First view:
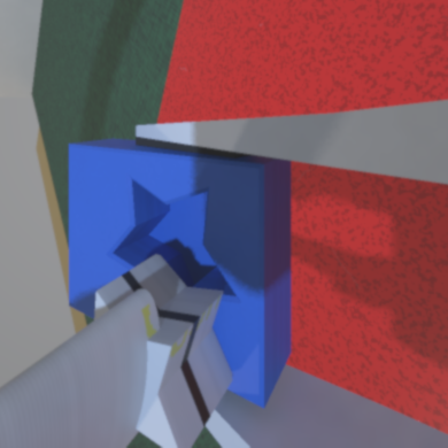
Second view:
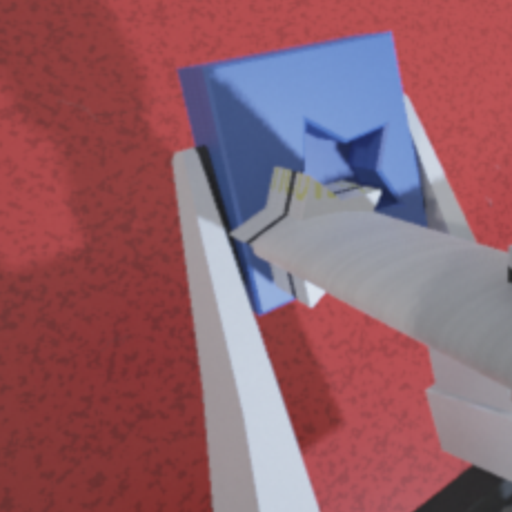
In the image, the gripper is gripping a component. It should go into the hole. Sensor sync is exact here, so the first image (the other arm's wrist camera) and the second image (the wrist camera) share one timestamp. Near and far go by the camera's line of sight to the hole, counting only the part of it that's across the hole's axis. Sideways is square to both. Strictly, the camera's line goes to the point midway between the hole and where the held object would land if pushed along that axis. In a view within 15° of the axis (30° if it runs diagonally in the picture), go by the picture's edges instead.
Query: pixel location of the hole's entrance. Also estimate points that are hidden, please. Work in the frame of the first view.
(164, 249)

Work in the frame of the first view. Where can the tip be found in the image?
(181, 318)

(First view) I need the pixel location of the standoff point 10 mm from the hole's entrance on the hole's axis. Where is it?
(130, 269)

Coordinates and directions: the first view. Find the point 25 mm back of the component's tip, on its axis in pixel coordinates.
(76, 420)

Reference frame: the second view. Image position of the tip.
(292, 222)

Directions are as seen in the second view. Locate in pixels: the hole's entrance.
(342, 183)

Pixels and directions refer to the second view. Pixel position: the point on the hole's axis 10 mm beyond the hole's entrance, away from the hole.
(366, 188)

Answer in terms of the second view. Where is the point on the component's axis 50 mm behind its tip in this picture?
(438, 280)

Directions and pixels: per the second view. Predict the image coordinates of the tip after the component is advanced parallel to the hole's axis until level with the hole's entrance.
(292, 222)

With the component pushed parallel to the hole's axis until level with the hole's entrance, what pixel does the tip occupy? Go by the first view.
(182, 317)

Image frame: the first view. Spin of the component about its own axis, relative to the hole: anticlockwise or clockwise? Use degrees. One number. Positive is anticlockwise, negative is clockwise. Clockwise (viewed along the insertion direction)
-12

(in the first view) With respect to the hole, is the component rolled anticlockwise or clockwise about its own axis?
Clockwise

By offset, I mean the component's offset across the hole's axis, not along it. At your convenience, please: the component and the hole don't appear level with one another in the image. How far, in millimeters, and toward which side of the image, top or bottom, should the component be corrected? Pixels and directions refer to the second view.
Toward the top, 10.0 mm

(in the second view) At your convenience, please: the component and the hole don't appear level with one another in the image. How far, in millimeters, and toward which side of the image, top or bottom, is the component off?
Toward the bottom, 10.0 mm

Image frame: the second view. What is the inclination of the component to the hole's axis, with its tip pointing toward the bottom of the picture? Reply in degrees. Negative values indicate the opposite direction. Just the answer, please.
-1
